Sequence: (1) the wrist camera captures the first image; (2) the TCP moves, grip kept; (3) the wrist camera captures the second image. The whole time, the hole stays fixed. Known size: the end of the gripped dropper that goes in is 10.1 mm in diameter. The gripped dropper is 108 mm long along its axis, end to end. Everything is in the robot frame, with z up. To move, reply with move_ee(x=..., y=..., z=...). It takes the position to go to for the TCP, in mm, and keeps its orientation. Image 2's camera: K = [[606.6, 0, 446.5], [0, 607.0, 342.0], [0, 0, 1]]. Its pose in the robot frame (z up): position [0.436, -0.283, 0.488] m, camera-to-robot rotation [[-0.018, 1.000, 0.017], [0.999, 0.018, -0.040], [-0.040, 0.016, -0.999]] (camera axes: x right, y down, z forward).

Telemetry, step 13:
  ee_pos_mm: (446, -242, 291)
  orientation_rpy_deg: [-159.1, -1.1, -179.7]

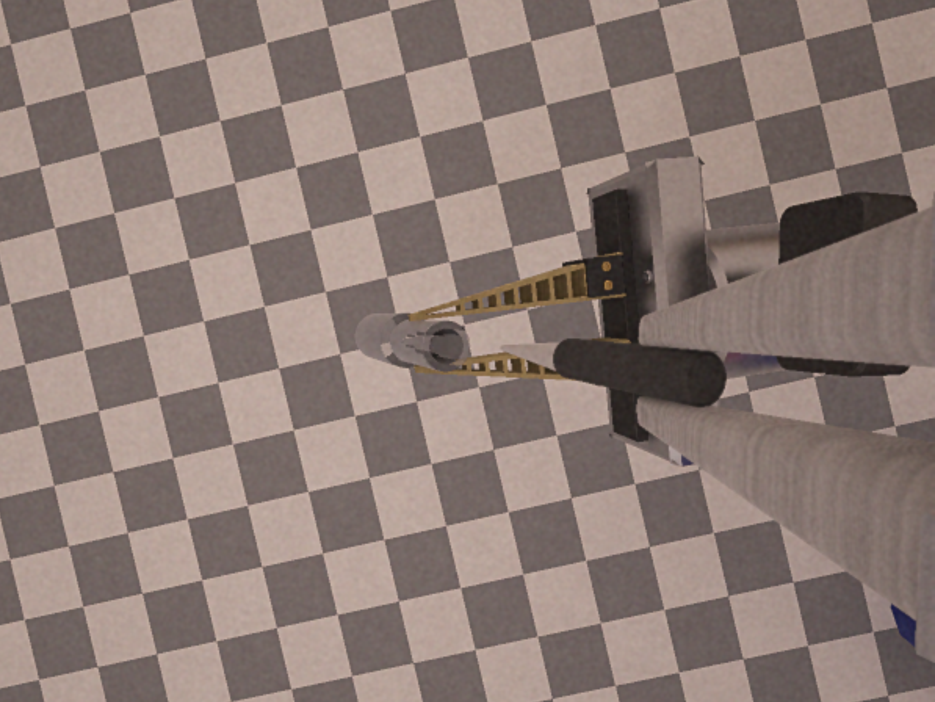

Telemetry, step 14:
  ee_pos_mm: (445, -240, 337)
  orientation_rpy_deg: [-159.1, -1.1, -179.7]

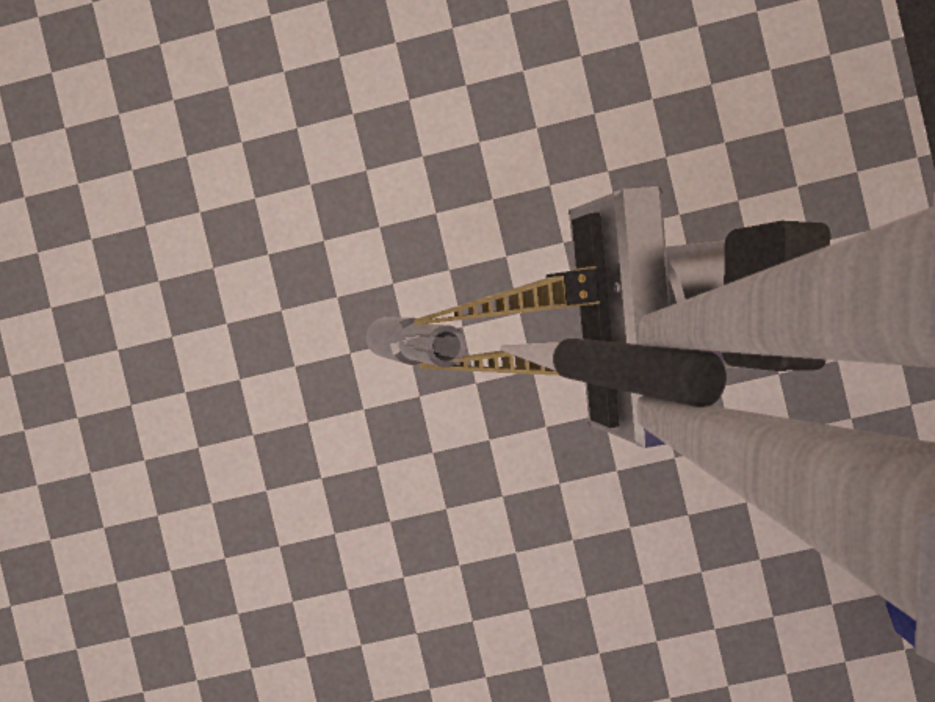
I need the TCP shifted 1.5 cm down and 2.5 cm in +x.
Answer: move_ee(x=470, y=-240, z=322)
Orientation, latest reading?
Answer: [-159.1, -1.1, -179.7]
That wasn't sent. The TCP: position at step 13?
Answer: (446, -242, 291)
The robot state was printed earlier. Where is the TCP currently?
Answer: (445, -240, 337)
